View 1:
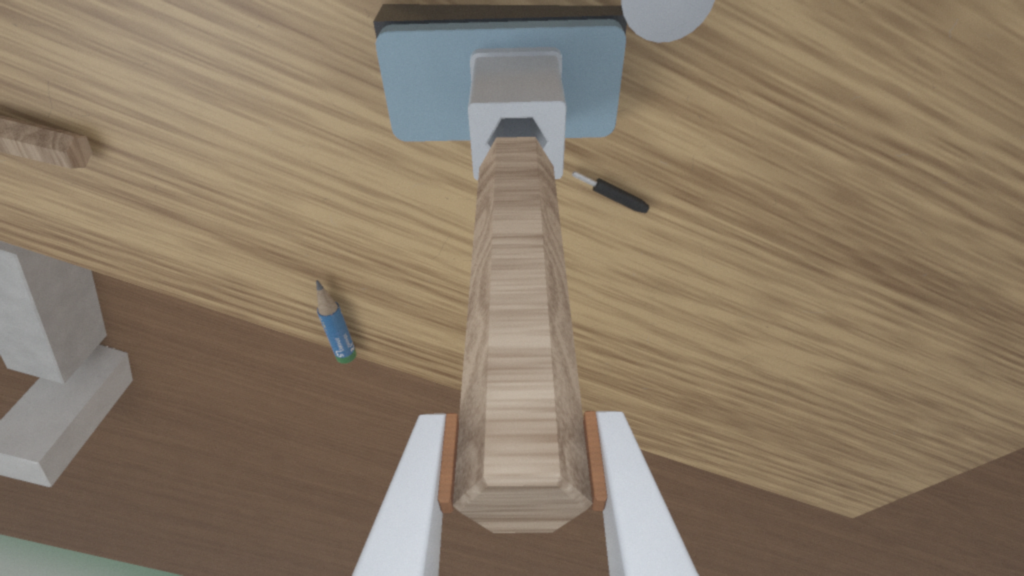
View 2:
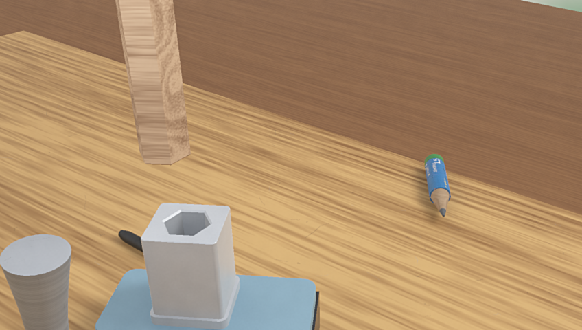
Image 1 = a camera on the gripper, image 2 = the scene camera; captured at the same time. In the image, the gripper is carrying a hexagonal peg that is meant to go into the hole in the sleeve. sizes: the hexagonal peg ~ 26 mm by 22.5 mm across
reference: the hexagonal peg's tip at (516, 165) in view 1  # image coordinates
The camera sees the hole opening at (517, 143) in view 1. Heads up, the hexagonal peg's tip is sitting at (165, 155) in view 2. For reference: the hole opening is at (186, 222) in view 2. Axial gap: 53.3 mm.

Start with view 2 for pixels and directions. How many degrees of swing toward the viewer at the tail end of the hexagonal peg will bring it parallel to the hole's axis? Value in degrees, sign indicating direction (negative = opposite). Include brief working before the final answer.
If it were straight, the hexagonal peg would be seen about 64° from end-on
It's seen about 64° from end-on
Its tail end leans 64 - 64 = 0°
Answer: 0

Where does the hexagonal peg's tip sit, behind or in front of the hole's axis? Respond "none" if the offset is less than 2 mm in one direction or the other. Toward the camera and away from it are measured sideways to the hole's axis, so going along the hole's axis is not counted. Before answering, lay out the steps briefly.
View 2: tip at (165, 155), hole at (186, 222)
View 1: tip at (516, 165), hole at (517, 143)
Let g be the gap along the axis, d the offset away from view 2's camera, and s the offset to the right in view 2
s ≈ -6.4 mm
In view 2 it looks 34.1 mm out along the axis: 0.84 g + 0.54 d + 0.01 s = 34.1
In view 1 it looks 7.3 mm out along the axis: 0.48 g + 0.83 d + 0.3 s = 7.3
Solving: g = 53.4 mm, d = -19.8 mm
Answer: In front

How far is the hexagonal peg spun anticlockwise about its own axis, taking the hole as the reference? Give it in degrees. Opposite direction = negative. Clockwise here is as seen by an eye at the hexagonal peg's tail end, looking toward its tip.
0
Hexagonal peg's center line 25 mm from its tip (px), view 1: (517, 206)
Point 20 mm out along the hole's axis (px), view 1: (518, 166)
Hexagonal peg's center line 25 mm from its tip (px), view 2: (158, 108)
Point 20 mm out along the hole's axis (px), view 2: (183, 191)
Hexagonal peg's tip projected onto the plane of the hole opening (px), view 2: (177, 243)
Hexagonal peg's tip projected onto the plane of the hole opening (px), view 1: (515, 99)
